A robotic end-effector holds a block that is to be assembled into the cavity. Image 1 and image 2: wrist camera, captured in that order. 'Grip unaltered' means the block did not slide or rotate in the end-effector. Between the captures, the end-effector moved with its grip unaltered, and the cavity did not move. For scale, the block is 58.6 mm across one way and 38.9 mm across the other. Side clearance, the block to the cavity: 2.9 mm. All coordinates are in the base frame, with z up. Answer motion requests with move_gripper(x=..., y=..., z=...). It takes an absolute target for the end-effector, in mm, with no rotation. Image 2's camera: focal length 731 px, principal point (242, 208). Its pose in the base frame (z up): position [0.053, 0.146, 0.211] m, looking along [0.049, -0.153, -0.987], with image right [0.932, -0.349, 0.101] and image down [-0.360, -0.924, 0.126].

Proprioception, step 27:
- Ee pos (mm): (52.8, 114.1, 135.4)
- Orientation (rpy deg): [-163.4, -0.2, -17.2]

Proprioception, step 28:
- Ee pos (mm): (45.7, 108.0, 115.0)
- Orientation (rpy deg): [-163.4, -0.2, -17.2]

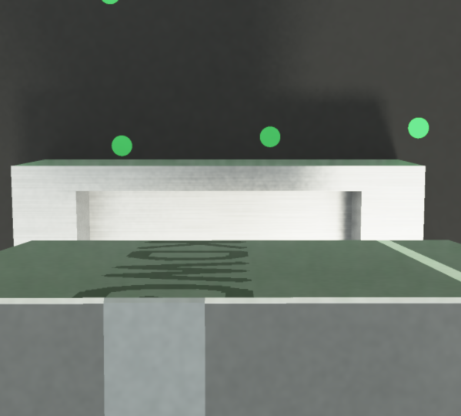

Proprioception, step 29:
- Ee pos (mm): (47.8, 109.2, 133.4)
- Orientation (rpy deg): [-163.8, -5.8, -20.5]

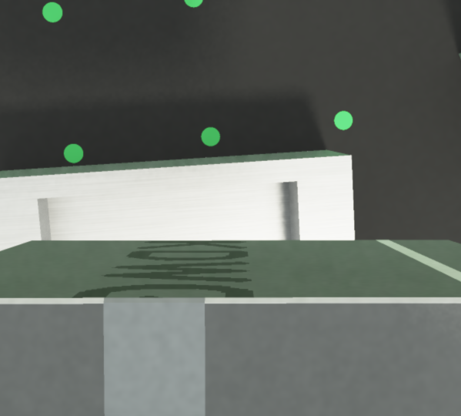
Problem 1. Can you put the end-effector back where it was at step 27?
move_gripper(x=52.8, y=114.1, z=135.4)

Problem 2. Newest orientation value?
[-163.8, -5.8, -20.5]
